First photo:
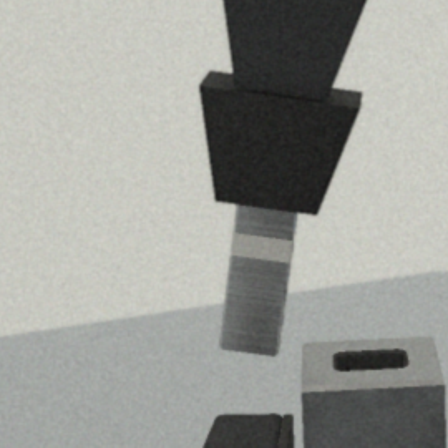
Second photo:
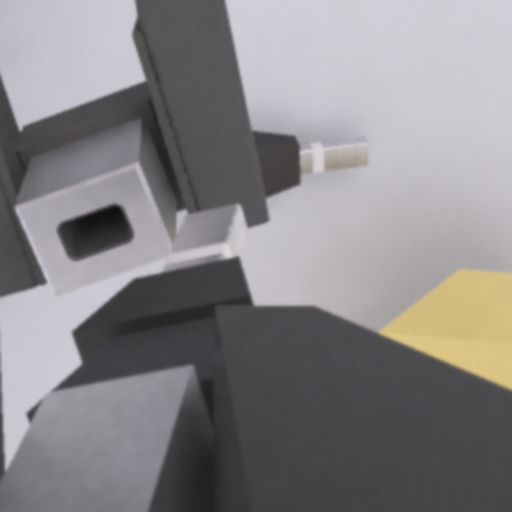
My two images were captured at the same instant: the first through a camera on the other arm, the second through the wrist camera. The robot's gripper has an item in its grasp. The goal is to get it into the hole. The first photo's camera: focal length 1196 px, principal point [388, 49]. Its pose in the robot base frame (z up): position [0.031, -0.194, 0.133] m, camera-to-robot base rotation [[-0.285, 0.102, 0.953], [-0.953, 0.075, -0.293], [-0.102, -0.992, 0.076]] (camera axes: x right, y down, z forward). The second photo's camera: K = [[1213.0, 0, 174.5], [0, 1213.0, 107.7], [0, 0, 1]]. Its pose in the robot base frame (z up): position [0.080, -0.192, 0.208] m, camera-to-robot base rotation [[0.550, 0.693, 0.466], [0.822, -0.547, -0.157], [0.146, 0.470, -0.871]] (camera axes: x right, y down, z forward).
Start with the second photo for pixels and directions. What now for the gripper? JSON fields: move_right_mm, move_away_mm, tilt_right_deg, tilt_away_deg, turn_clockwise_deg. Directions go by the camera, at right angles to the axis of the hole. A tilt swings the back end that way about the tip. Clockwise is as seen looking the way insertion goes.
{"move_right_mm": -11.2, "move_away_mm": 1.7, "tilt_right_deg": 10, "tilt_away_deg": -2, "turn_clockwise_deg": -4}

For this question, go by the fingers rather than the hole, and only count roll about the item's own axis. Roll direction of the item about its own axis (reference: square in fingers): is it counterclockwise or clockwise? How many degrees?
counterclockwise, 17°
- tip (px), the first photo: [249, 346]
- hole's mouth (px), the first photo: [370, 359]
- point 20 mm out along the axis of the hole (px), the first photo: [364, 144]
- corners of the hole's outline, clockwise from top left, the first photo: [335, 353], [403, 349], [406, 366], [336, 370]
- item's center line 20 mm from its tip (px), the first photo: [276, 138]
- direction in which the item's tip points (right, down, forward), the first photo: [-0.14, 0.97, 0.19]
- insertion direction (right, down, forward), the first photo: [0.03, 0.98, 0.17]
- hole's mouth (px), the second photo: [95, 232]
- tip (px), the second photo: [216, 223]
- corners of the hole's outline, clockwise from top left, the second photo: [57, 226], [119, 204], [133, 238], [72, 260]
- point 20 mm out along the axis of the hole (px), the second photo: [79, 328]
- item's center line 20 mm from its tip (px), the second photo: [181, 322]
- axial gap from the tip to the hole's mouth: 0.6 mm
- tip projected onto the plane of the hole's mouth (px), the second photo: [216, 220]
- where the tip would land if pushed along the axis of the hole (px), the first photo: [250, 352]
